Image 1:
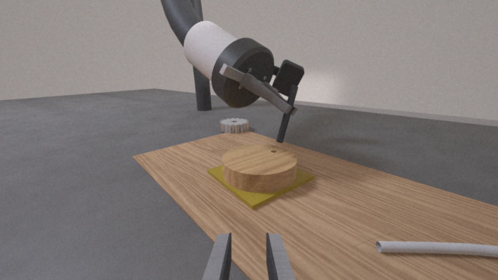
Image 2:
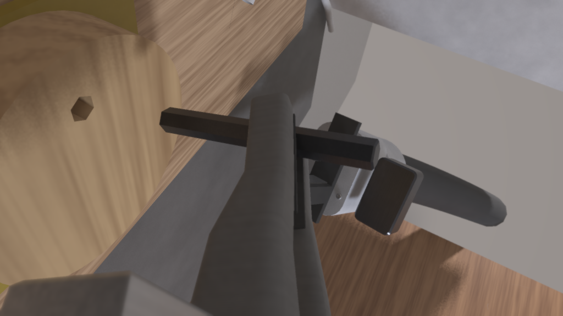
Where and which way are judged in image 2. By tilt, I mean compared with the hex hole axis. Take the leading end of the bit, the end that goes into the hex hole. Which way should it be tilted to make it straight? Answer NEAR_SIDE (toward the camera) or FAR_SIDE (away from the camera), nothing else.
NEAR_SIDE
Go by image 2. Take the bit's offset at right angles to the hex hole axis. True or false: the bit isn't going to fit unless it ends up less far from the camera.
True
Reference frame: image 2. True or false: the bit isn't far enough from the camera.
False
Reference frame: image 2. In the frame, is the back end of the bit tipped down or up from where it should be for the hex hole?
up
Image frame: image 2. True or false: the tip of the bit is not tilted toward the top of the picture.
True
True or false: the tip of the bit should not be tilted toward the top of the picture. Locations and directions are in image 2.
False
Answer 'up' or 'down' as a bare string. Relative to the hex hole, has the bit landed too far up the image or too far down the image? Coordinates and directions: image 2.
up
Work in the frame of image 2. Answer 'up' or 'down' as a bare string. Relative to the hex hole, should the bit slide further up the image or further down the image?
down
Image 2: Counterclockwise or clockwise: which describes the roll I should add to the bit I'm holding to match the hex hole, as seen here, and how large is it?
Clockwise, 17.8°.
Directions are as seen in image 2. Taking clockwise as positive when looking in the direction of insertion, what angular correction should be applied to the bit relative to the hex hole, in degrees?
17.8°
